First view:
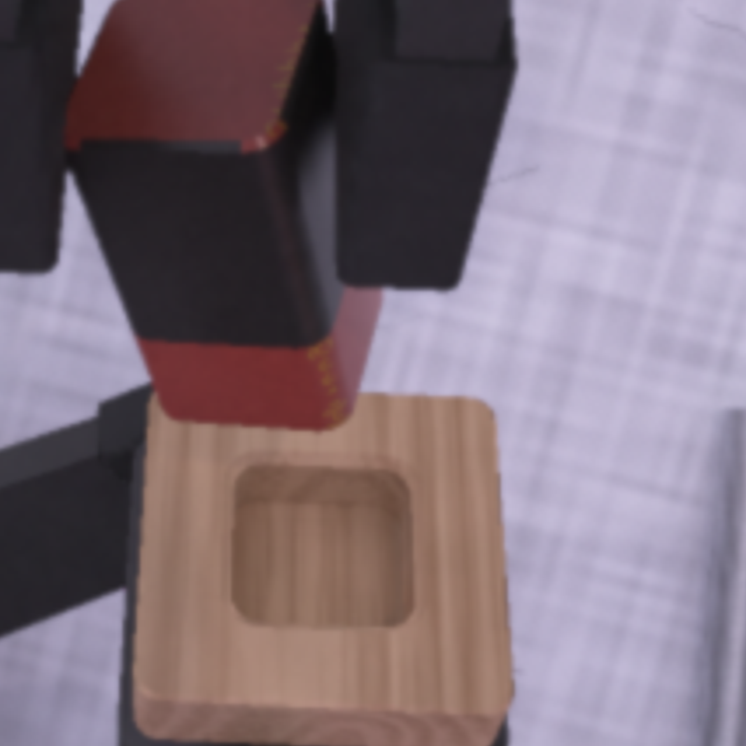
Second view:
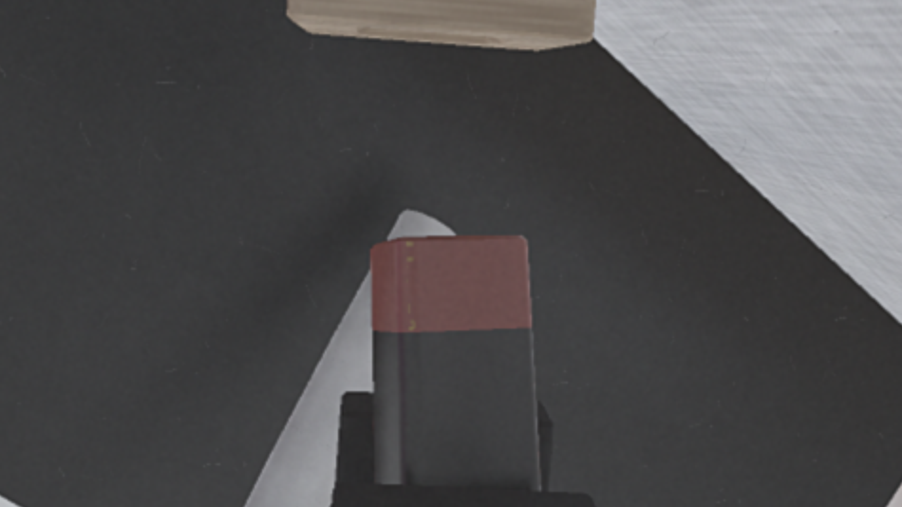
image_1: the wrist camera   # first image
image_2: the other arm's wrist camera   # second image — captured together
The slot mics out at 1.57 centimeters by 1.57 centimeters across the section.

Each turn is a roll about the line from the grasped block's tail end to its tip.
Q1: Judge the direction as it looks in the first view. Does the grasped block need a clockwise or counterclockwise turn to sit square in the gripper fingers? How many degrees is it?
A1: 13.5 degrees counterclockwise
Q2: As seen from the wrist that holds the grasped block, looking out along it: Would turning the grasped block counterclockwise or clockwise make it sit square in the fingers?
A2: counterclockwise
